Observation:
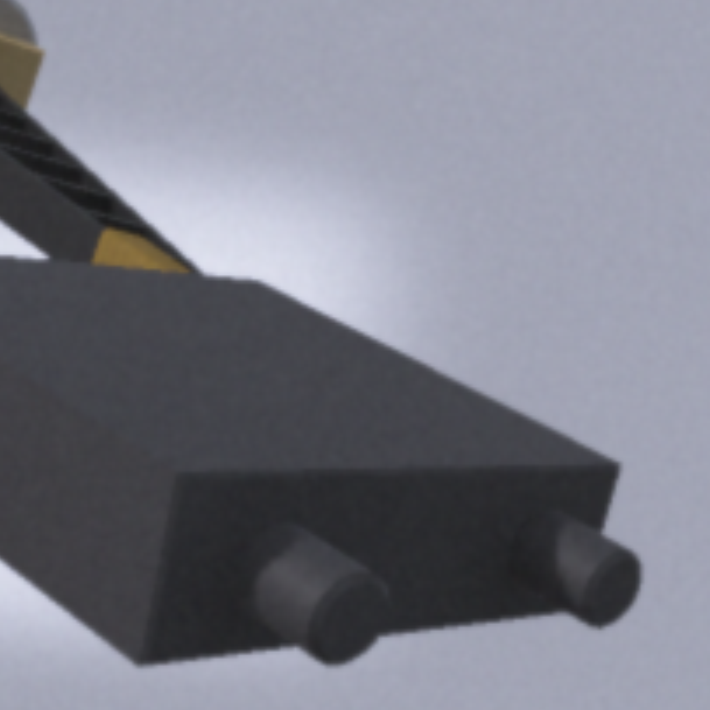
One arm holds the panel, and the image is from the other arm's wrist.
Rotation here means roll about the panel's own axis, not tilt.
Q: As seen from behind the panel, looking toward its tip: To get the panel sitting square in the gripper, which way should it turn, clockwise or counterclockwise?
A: counterclockwise
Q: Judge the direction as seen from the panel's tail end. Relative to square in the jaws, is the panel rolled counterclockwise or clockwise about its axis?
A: clockwise
